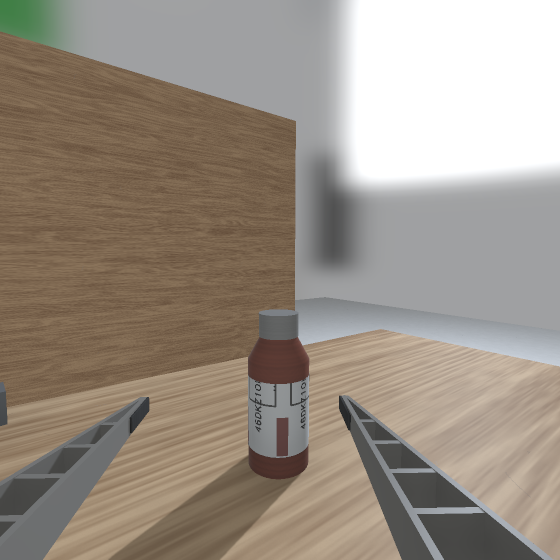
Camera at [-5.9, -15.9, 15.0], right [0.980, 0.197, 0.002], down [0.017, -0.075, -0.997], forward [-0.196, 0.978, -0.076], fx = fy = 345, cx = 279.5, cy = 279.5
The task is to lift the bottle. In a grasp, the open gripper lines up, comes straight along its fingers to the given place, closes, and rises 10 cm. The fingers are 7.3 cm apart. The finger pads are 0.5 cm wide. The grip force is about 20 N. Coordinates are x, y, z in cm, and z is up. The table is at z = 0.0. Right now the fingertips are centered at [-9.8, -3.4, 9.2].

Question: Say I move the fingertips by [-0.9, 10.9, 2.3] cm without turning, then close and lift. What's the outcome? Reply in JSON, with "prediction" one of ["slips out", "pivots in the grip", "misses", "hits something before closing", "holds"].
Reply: {"prediction": "misses"}

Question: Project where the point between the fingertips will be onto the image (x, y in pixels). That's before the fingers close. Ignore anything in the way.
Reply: [278, 304]

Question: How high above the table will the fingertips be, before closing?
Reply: 11.5 cm

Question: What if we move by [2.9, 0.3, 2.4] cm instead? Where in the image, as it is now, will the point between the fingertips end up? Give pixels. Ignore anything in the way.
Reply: [322, 343]

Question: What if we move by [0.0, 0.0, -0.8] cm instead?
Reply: [245, 422]

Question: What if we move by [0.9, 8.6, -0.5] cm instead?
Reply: [299, 353]

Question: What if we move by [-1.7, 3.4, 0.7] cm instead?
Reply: [231, 357]

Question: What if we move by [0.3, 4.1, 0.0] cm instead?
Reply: [273, 368]

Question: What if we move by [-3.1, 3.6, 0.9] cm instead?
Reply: [207, 349]

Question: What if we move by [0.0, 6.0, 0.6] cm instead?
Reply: [276, 346]

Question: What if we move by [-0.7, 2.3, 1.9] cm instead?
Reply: [244, 338]
